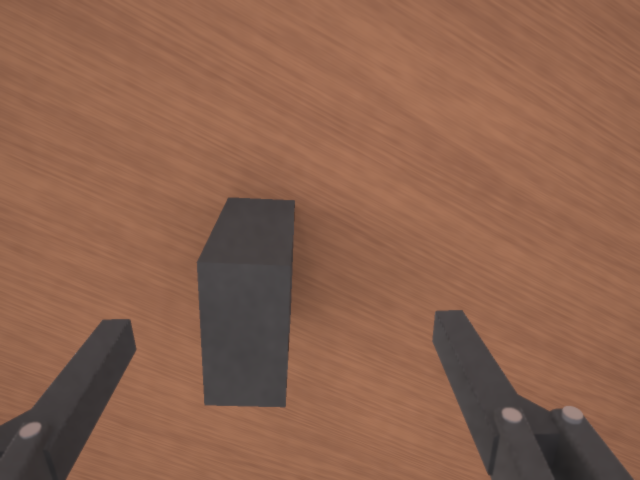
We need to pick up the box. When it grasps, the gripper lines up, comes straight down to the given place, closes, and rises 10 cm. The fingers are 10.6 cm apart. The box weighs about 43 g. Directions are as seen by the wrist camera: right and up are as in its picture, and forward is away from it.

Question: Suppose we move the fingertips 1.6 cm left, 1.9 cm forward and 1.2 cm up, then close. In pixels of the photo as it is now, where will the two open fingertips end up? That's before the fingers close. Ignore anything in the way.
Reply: (111, 295) and (380, 288)

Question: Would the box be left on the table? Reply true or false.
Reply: false
